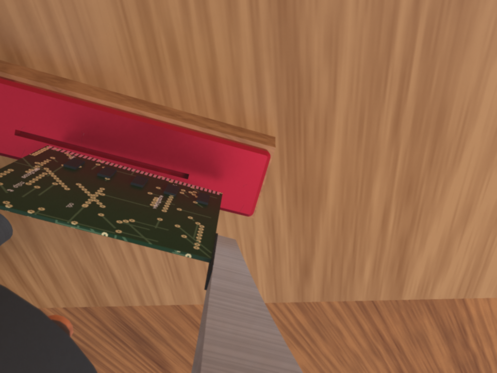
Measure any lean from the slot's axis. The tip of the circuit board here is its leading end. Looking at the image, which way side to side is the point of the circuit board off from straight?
Right
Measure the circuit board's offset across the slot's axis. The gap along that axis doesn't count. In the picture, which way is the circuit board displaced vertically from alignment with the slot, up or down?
Down
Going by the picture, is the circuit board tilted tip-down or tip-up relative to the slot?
tip-up
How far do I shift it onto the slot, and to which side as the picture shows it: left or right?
17.0 mm to the left
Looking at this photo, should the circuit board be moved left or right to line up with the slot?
It should be moved left.
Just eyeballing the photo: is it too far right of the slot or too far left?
It's too far right.
